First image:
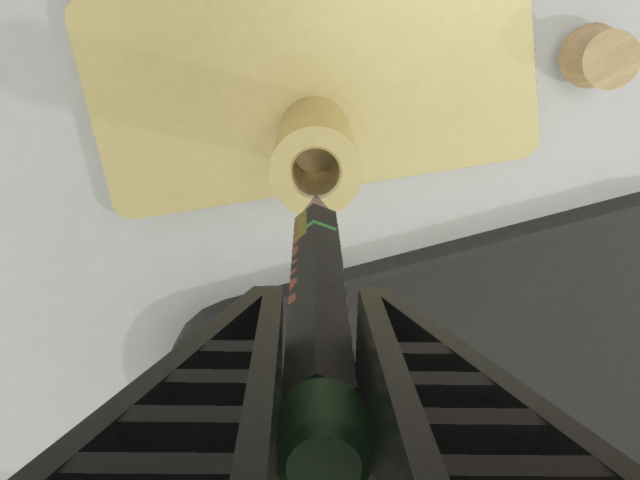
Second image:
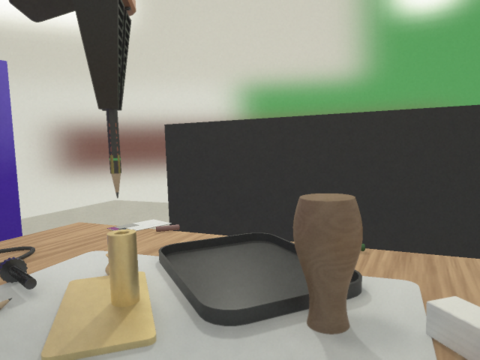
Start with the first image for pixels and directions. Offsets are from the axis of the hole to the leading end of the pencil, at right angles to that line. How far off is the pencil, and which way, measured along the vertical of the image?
1.3 mm toward the top
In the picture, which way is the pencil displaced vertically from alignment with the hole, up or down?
Up
